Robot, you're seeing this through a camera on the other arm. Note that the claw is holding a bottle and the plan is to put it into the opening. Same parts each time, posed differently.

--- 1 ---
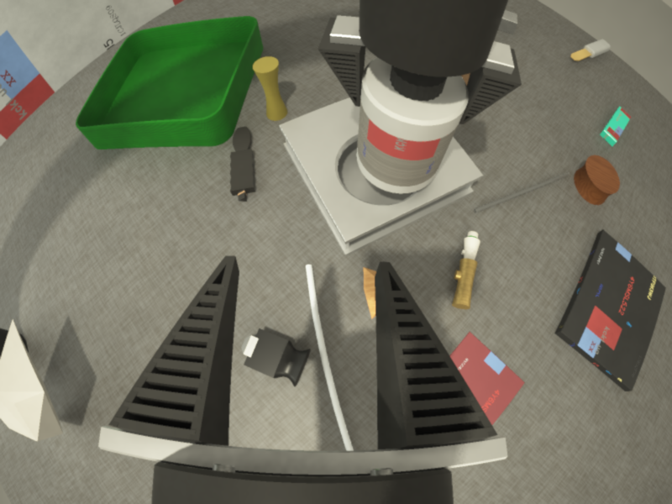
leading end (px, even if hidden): (397, 158)

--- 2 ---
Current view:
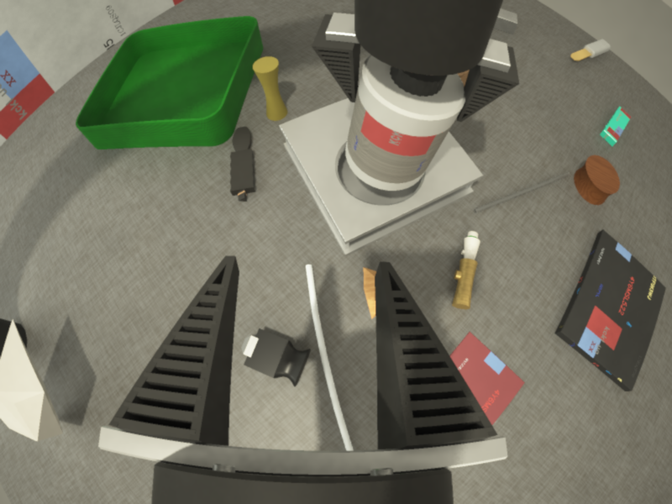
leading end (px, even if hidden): (386, 155)

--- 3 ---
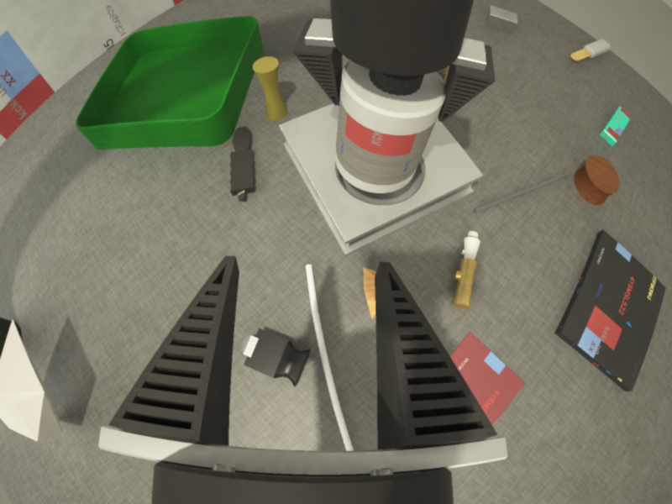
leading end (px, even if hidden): (375, 159)

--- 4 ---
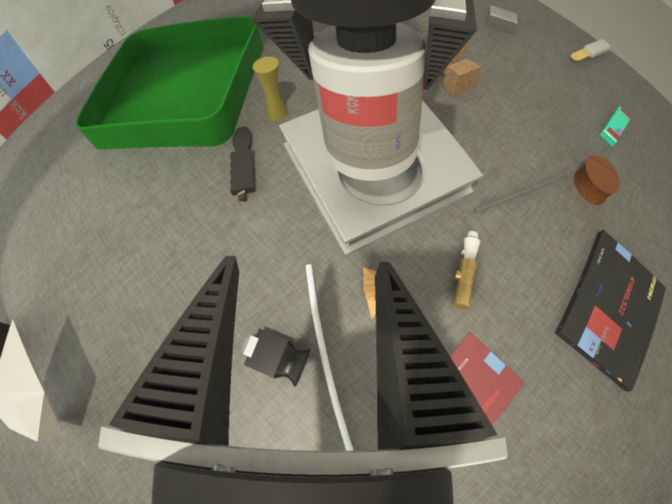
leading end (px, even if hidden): (371, 148)

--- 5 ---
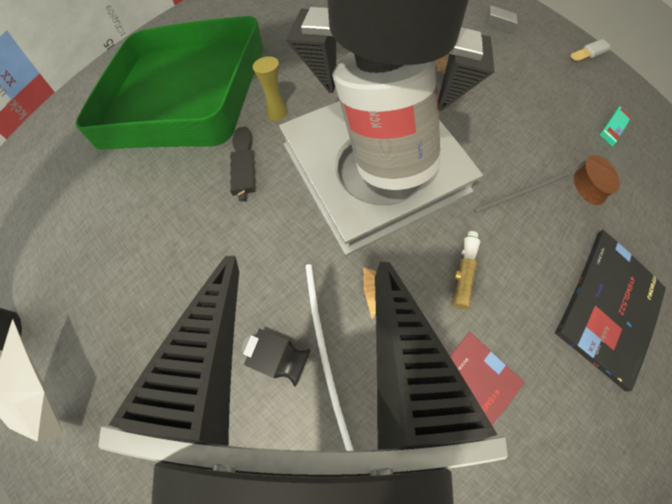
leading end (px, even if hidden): (398, 161)

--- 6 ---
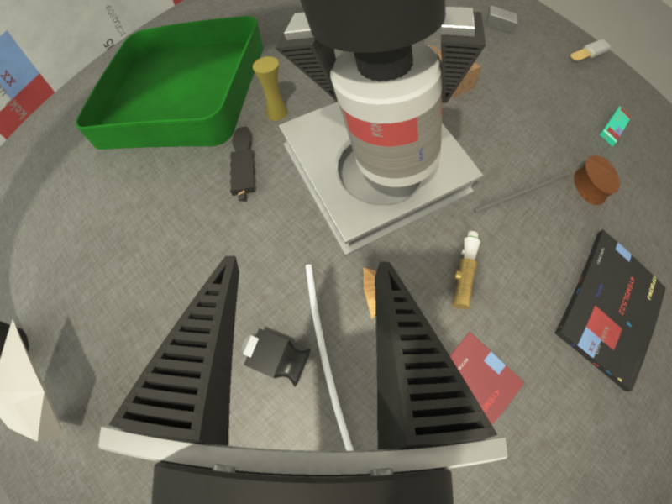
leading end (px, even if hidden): (398, 152)

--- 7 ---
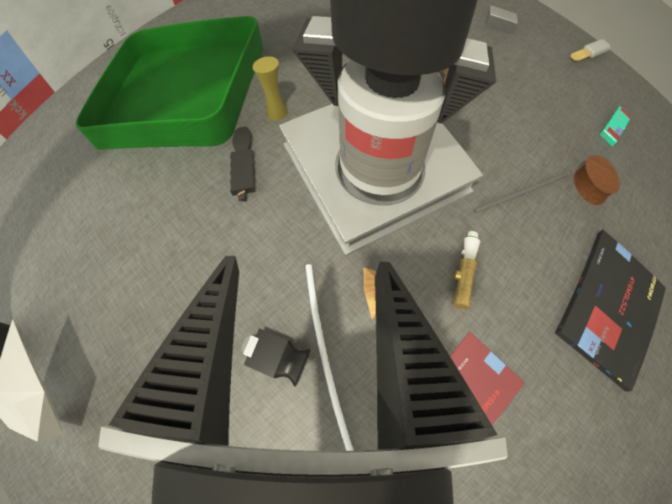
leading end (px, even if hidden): (381, 160)

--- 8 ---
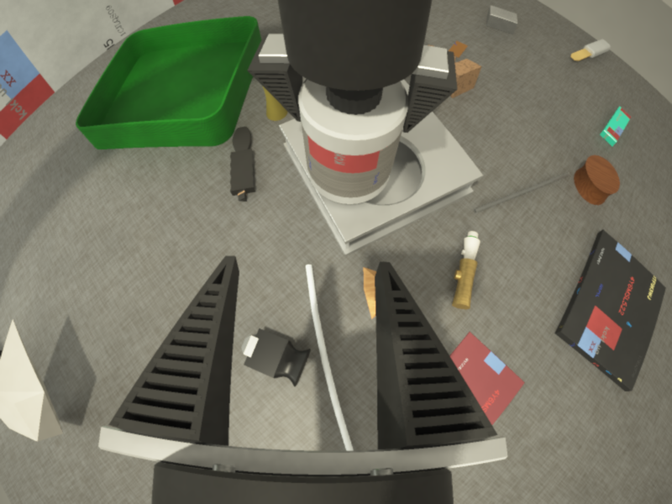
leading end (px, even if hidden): (349, 168)
